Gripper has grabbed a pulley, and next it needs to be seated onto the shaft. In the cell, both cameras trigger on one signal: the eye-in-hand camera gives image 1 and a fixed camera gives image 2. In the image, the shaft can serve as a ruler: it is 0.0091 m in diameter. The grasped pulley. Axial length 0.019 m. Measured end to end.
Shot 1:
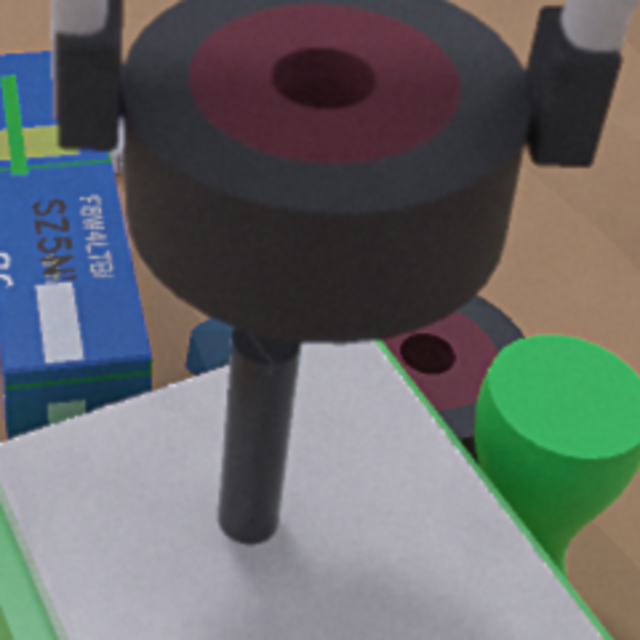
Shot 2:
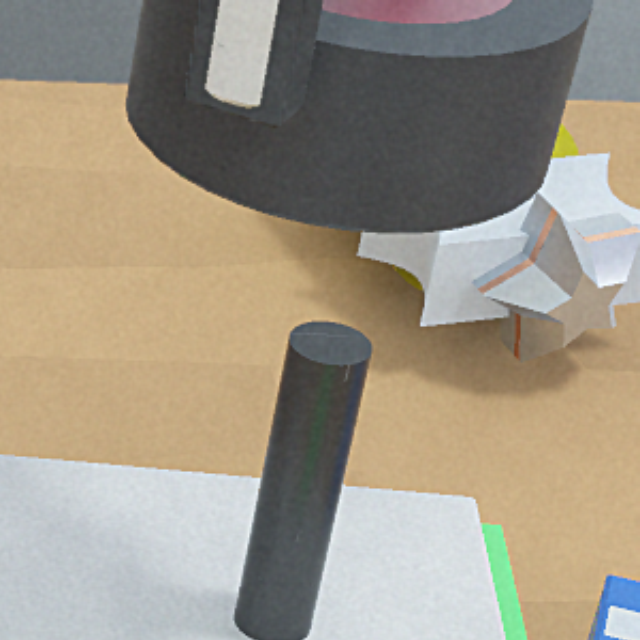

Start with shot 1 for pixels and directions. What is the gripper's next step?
Shift the pulley 3.8 mm left and 2.7 mm farther from the camera. Then push it straight on.
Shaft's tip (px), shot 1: (267, 338)
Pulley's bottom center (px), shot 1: (313, 209)
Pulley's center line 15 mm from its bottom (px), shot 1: (321, 106)
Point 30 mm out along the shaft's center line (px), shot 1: (285, 160)
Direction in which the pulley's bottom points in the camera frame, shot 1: [0.02, 0.79, 0.61]
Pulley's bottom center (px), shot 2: (333, 136)
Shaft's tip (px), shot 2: (330, 342)
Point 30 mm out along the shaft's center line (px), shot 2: (382, 93)
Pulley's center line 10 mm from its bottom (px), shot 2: (353, 46)
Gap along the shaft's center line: 25.4 mm
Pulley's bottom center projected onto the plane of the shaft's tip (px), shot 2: (291, 347)
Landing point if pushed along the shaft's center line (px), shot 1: (294, 358)
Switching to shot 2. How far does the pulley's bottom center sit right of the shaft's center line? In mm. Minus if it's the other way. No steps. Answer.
-4.0
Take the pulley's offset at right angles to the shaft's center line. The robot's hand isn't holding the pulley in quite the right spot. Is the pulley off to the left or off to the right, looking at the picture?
It's off to the left.
